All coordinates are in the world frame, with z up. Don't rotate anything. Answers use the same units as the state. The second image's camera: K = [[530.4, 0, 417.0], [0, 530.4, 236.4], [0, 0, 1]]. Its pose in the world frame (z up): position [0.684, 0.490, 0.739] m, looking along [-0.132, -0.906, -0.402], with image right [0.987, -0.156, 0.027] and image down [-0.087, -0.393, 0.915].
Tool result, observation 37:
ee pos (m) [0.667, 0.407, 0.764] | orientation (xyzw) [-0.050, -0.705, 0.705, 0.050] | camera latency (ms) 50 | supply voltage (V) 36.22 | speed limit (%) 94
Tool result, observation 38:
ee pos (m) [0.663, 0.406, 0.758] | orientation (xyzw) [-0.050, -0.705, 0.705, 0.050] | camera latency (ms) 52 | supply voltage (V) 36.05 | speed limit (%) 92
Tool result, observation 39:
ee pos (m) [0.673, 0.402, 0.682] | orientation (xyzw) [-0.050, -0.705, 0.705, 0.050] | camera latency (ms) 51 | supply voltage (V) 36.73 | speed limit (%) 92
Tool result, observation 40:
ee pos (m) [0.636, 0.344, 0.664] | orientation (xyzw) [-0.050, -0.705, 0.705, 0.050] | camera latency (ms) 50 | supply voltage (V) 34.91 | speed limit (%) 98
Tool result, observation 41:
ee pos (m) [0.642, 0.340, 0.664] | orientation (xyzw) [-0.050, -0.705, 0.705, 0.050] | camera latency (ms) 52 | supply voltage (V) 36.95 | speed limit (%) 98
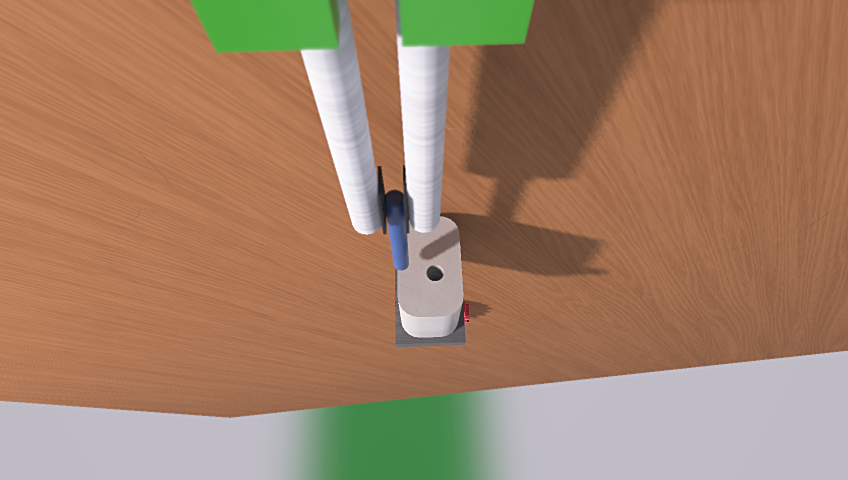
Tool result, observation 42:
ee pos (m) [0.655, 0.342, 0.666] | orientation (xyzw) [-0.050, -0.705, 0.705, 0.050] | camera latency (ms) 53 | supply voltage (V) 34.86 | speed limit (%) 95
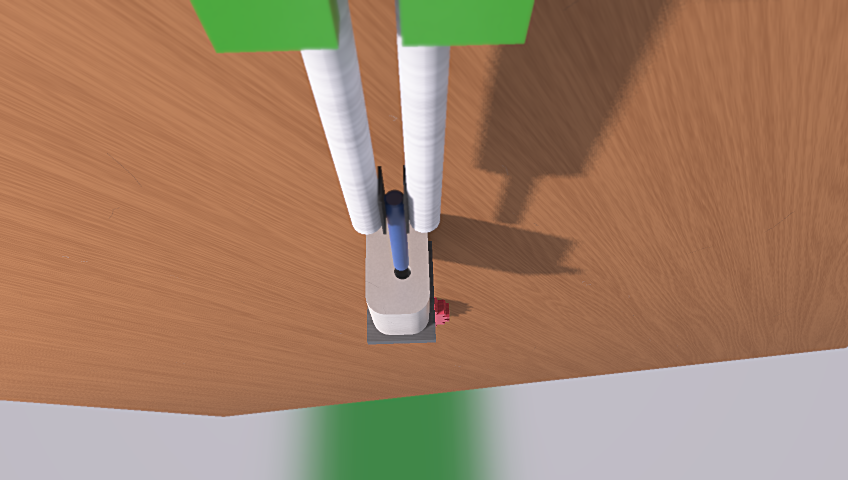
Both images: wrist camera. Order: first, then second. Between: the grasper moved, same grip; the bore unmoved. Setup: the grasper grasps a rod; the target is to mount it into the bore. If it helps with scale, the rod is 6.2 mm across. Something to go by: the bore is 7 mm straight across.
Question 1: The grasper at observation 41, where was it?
[0.642, 0.340, 0.664]

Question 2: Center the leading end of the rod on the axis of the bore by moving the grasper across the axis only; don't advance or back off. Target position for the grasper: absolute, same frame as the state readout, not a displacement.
[0.655, 0.342, 0.666]

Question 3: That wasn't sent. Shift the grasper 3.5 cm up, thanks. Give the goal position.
[0.655, 0.342, 0.701]
